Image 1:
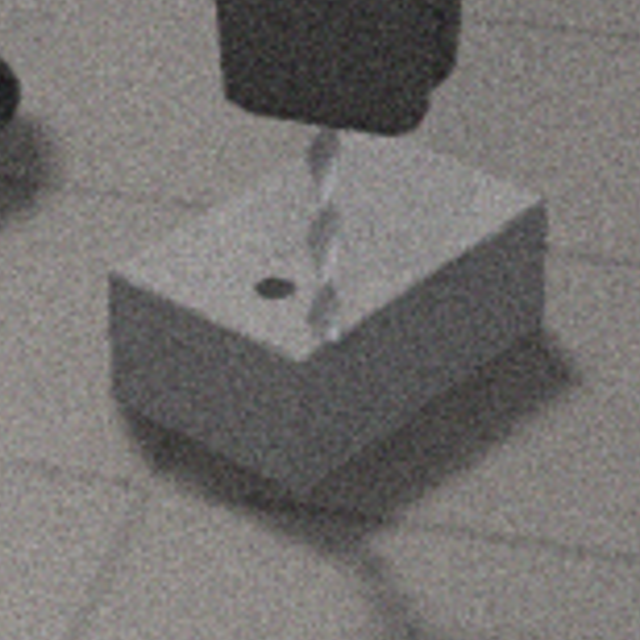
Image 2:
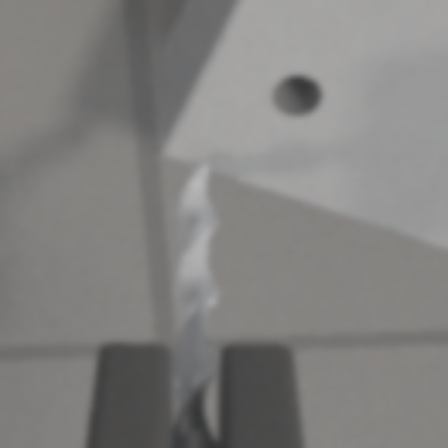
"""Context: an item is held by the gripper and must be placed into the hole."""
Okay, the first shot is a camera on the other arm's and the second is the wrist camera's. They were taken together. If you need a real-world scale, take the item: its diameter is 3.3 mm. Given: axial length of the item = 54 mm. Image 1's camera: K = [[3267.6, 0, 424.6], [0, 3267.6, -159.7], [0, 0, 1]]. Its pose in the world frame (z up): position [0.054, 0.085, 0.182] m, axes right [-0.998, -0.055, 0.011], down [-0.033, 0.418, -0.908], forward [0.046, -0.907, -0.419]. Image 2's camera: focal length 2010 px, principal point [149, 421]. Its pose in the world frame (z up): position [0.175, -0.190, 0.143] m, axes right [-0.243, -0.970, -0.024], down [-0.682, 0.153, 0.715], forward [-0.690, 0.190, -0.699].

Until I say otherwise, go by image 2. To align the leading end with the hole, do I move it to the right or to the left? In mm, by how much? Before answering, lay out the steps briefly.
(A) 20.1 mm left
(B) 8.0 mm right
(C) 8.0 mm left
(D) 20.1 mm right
Leading end at [197, 178], hole at [297, 96]
Gap along the axis ≈ 1.2 mm
Pushed straight in, it lands at [197, 169]
Its miss has a component of 100.3 px to the left
Scale that way ≈ 12.6 px/mm
Offset = 100.3 / 12.6 = 8.0 mm
Answer: B
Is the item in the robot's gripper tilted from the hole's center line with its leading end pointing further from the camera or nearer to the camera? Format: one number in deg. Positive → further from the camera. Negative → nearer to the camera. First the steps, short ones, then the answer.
Leading end at [197, 178]
20 mm back along its center line: [195, 350]
If it were straight, that would be at [195, 350]
The difference has a component of 0.0 px nearer to the camera
At about 9.87 px/mm, that's 0.0 / 9.87 = 0.0 mm
Its back end leans asin(0.0 / 20) = 0° that way
Answer: 0
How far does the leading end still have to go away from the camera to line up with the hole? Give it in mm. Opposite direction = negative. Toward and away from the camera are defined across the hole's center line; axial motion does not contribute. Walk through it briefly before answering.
Image 2: leading end at [197, 178], hole at [297, 96]
Image 1: leading end at [323, 333], hole at [275, 288]
Let g be the gap along the axis, d the offset away from image 2's camera, and s the offset to the right in image 2
s ≈ -8.0 mm
In image 2 it looks 6.1 mm out along the axis: 0.6 g + 0.8 d + 0.03 s = 6.1
In image 1 it looks -4.2 mm out along the axis: 0.84 g - 0.16 d + 0.51 s = -4.2
Solving: g = 1.2 mm, d = 7.0 mm
Answer: -7.0
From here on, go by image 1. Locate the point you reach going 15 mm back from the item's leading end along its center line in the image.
[323, 192]
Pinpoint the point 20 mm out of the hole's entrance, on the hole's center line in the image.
[273, 102]
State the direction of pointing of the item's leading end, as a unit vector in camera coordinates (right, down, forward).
[-0.01, 0.91, 0.42]
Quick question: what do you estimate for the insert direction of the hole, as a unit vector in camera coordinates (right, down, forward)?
[-0.01, 0.91, 0.42]
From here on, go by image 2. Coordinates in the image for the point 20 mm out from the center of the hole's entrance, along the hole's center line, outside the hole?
[304, 265]
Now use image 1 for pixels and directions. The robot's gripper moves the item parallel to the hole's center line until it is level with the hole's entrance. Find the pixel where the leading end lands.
[323, 344]
